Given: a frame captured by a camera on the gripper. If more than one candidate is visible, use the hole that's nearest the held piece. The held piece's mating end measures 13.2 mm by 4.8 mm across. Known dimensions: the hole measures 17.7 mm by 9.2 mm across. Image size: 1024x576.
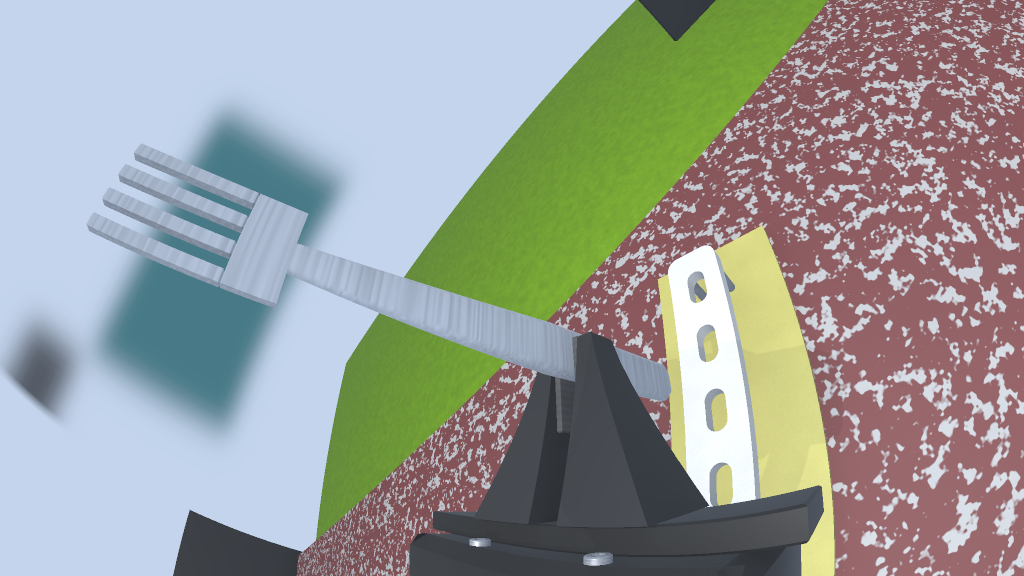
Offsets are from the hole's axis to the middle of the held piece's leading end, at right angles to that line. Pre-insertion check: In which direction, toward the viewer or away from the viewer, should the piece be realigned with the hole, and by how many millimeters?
Toward the viewer, 9 mm
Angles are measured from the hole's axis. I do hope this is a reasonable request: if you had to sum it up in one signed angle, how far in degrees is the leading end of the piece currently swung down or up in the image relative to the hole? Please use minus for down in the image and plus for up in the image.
+7.2°
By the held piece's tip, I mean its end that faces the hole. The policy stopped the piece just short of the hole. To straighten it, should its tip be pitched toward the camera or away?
Its tip should be pitched toward the camera.
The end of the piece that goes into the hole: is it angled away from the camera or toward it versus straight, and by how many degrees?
Away from the camera, 6.3°
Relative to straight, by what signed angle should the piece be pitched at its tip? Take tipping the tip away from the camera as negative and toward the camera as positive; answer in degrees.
+6.3°
